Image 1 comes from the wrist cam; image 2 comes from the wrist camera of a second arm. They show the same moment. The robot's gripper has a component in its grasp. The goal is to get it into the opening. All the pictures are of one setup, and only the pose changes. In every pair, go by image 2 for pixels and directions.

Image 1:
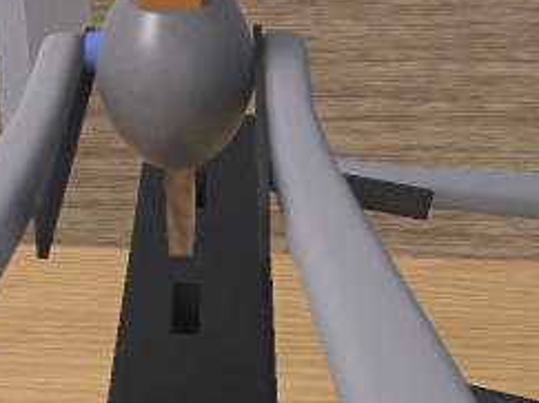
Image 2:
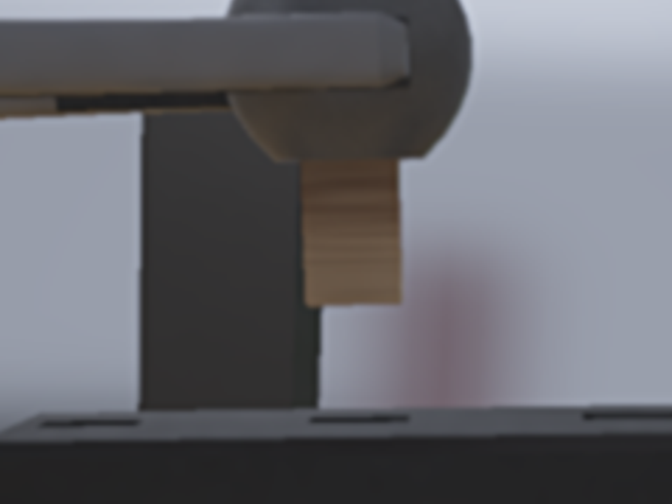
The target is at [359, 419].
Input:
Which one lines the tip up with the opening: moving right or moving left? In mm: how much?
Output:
0.0 mm
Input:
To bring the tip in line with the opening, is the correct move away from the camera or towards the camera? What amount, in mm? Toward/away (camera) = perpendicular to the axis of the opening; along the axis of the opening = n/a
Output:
0.0 mm
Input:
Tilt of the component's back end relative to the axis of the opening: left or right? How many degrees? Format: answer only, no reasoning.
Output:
0°
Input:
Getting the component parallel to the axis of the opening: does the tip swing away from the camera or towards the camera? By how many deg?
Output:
0°

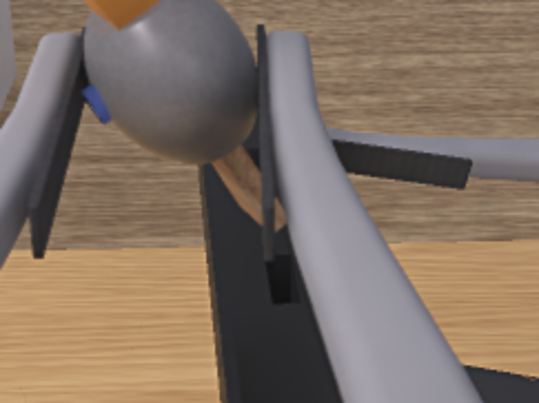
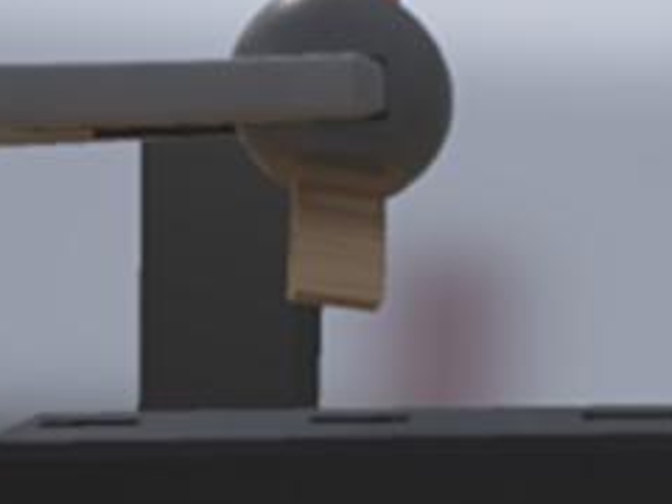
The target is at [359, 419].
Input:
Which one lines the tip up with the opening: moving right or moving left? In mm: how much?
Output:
right, 1.8 mm
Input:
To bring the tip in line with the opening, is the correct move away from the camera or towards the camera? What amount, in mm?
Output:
towards, 2.5 mm
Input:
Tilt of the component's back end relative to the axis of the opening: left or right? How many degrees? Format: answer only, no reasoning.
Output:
right, 3°
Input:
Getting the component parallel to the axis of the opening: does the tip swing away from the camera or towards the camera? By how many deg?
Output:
away, 27°

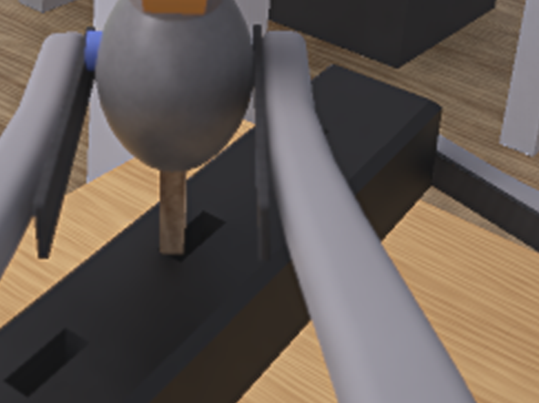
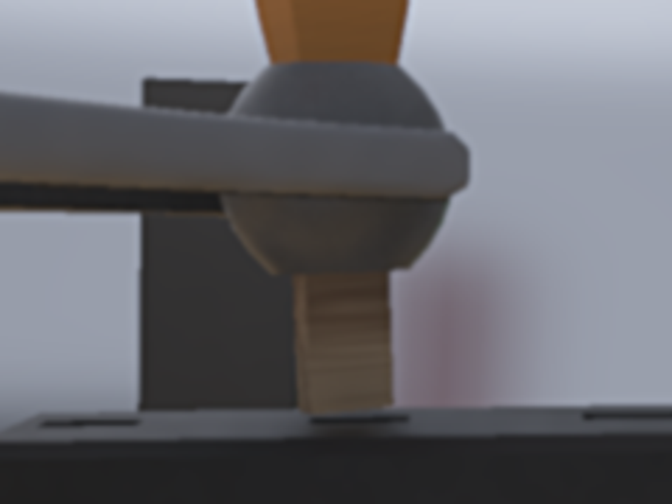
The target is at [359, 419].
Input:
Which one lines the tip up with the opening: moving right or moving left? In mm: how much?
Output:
right, 1.2 mm
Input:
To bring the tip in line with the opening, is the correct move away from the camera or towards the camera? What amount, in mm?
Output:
towards, 2.1 mm
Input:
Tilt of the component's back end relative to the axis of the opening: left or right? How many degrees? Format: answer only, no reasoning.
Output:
0°
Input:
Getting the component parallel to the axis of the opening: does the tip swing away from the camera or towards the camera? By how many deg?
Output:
away, 1°

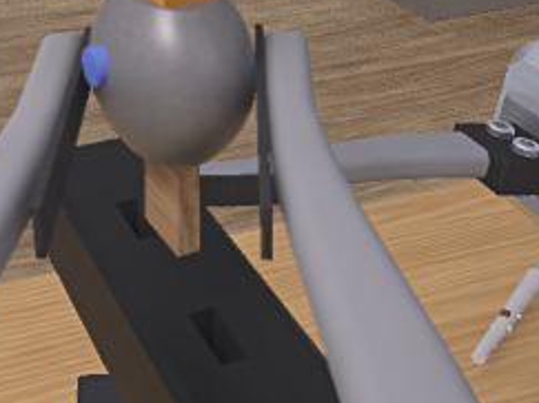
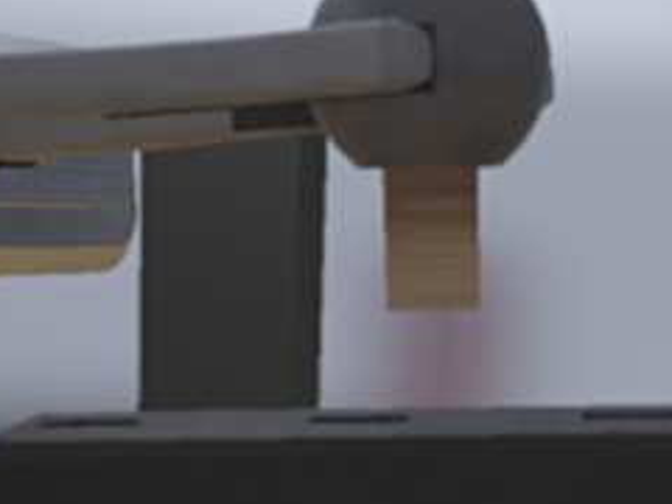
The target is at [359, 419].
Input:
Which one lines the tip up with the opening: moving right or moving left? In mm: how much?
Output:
left, 7.5 mm
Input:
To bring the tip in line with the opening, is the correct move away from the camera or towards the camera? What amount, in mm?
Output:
towards, 2.1 mm
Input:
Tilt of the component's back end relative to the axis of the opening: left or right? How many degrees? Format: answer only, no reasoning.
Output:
0°
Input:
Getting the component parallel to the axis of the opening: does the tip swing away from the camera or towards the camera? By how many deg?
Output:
0°

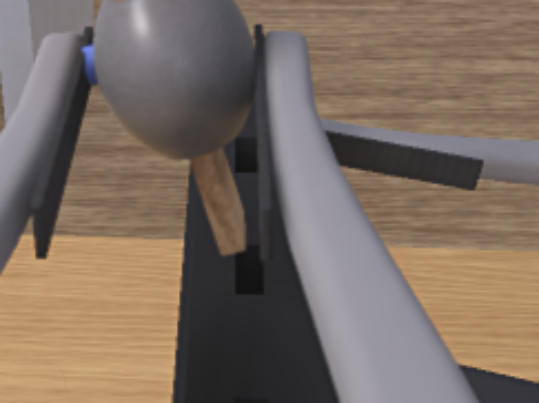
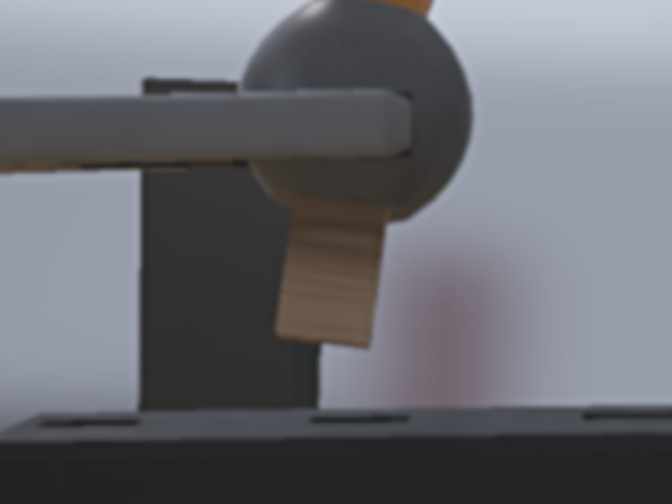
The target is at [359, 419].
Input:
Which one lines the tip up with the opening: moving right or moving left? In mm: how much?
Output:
right, 3.2 mm
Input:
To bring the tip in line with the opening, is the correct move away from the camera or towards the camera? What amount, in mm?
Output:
towards, 2.2 mm
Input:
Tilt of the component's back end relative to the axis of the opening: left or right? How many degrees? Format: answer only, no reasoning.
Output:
right, 10°
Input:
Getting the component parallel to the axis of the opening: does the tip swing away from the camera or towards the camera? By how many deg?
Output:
away, 15°

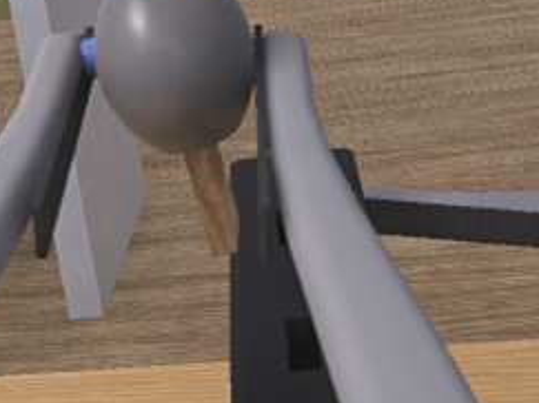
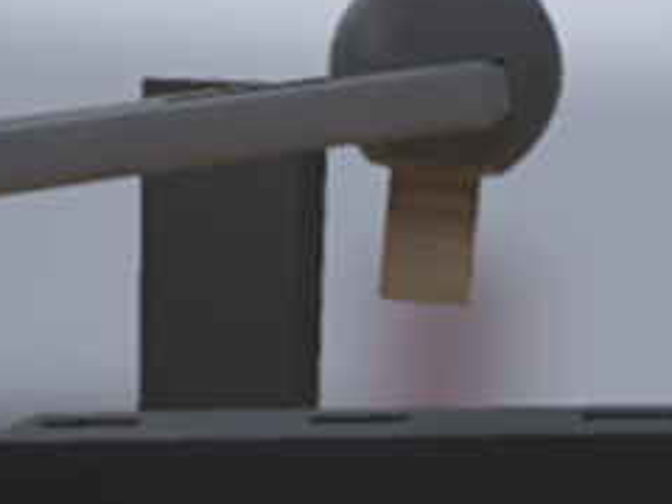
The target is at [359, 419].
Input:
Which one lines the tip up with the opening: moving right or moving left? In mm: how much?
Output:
left, 6.7 mm
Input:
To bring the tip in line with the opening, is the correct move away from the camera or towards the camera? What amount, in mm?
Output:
towards, 6.5 mm
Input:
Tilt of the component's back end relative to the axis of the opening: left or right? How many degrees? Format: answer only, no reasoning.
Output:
right, 7°
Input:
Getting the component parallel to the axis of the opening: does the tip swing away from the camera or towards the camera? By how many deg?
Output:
away, 6°
